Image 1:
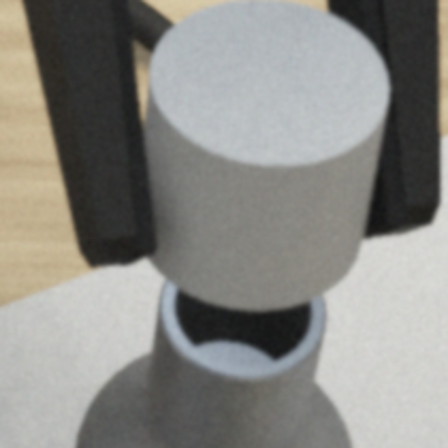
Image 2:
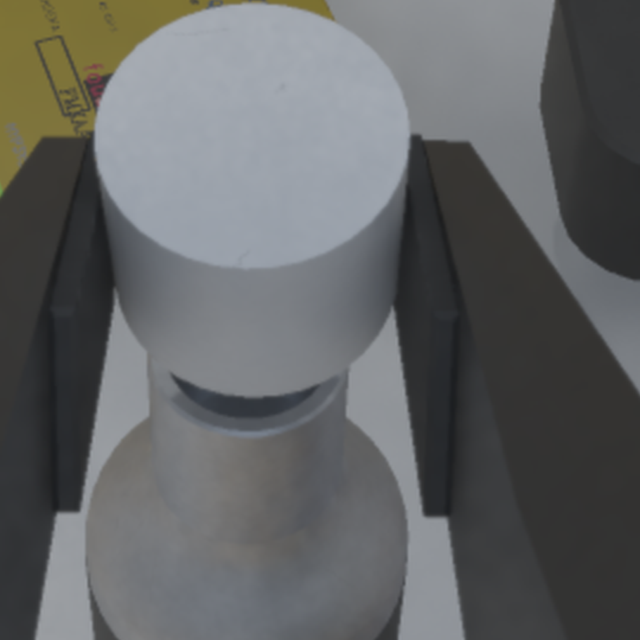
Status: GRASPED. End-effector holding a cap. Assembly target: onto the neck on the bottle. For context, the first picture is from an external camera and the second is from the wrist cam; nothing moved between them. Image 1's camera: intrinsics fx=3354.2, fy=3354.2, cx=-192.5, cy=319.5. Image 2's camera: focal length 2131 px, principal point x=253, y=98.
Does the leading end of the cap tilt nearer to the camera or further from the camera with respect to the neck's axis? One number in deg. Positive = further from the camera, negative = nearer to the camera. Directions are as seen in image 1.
-7.4
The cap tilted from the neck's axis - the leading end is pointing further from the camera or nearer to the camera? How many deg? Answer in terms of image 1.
7.4 degrees nearer
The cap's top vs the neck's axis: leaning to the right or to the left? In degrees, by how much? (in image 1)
1.3 degrees left
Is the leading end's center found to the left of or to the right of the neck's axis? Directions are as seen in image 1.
Left
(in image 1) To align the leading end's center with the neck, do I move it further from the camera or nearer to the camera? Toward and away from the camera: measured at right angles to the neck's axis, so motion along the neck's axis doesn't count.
Nearer
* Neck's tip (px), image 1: x=243, y=308
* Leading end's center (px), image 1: x=247, y=227
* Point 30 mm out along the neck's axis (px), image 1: x=279, y=110
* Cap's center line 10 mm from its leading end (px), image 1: x=259, y=149
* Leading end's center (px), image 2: x=256, y=269
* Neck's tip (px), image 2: x=248, y=347
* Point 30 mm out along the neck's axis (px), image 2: x=250, y=87
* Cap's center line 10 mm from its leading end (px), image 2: x=254, y=198
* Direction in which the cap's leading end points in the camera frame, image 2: [0.02, 0.56, 0.83]
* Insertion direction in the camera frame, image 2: [-0.01, 0.66, 0.75]
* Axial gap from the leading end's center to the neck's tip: 11.4 mm
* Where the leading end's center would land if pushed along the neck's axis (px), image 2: x=255, y=359
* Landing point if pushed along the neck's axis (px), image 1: x=234, y=299
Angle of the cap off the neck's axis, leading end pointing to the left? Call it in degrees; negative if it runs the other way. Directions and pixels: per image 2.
-1.3
